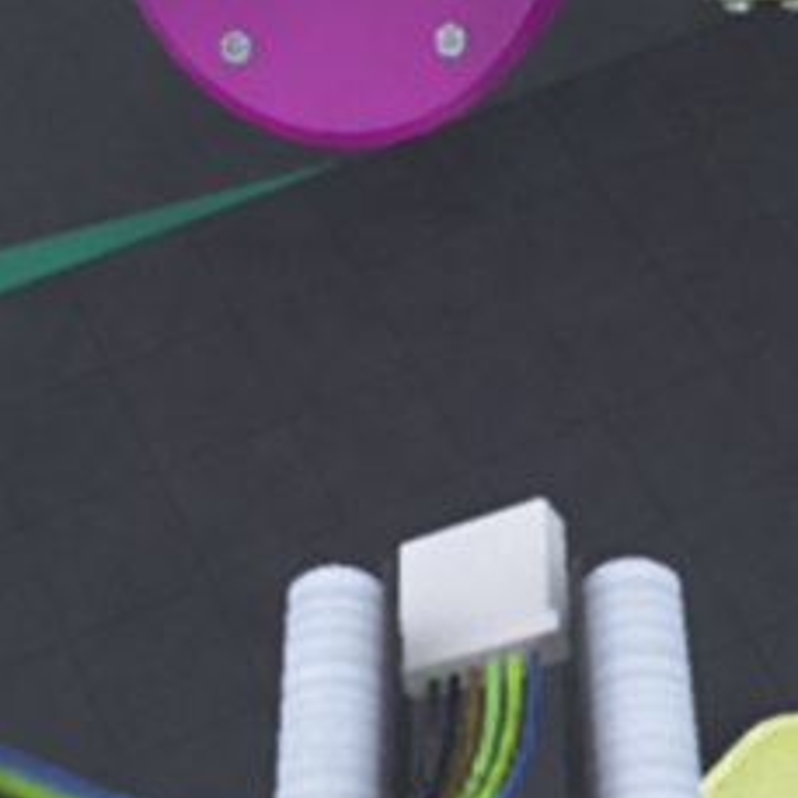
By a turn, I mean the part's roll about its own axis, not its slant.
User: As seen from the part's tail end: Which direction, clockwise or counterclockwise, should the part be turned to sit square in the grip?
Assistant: Clockwise
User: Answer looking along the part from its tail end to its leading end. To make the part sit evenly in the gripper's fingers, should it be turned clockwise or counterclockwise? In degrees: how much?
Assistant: Clockwise, 27°
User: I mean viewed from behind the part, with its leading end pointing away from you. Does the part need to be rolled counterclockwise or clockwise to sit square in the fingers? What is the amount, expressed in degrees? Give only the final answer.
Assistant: Clockwise, 27°
